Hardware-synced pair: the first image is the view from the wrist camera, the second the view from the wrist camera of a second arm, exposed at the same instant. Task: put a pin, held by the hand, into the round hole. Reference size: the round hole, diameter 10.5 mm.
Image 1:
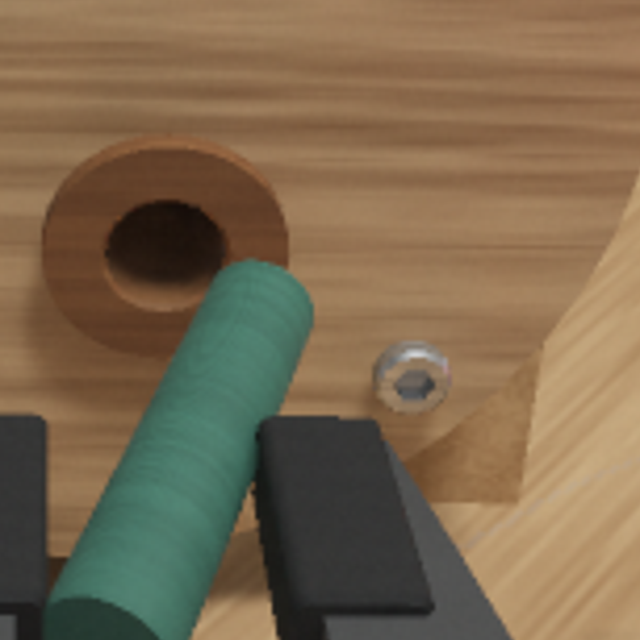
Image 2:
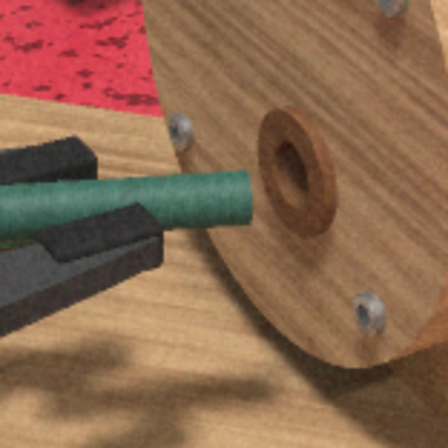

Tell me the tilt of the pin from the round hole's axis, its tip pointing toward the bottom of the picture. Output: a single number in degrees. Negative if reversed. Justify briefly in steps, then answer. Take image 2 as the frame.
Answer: Tip at (248, 197)
30 mm back along its center line: (53, 210)
If it were straight, that would be at (70, 248)
The difference has a component of 42.3 px toward the top of the picture
At about 6.67 px/mm, that's 42.3 / 6.67 = 6.3 mm
Its back end leans asin(6.3 / 30) = 12° that way, so its tip points toward the bottom of the picture
=> 12
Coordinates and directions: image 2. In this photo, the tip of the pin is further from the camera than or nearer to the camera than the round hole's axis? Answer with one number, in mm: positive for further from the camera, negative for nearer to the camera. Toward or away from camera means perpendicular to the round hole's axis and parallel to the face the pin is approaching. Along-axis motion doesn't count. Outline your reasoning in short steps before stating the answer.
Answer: Image 2: tip at (248, 197), round hole at (290, 173)
Image 1: tip at (260, 307), round hole at (165, 256)
Let g be the gap along the axis, d the offset away from image 2's camera, and s the offset downward in image 2
s ≈ 1.8 mm
In image 2 it looks 7.3 mm out along the axis: 0.89 g + 0.45 d = 7.3
In image 1 it looks 6.9 mm across the axis (right is positive): -0.88 d + 0.47 s = 6.9
Solving: g = 11.7 mm, d = -6.9 mm
=> -6.9
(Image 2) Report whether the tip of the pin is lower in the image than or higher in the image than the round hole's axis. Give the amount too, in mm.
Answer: Lower, 1.8 mm
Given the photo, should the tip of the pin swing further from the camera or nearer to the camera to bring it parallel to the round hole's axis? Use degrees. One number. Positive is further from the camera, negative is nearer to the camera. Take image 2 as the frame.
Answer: 17
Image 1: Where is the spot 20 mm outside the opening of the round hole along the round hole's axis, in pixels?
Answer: (184, 400)
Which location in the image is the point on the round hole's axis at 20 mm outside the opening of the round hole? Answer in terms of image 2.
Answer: (180, 205)
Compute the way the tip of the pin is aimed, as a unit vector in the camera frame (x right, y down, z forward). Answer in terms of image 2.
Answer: [0.98, -0.04, 0.21]
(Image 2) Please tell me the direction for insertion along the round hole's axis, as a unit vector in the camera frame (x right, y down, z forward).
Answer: [0.84, -0.19, 0.52]
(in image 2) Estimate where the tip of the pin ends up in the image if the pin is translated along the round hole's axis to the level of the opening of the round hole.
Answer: (312, 179)
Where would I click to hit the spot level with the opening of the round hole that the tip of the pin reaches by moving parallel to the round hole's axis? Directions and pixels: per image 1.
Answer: (243, 230)
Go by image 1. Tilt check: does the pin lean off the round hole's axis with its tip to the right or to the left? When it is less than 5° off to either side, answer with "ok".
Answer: Right
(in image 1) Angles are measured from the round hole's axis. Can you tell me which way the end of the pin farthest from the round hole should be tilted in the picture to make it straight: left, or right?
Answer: Right
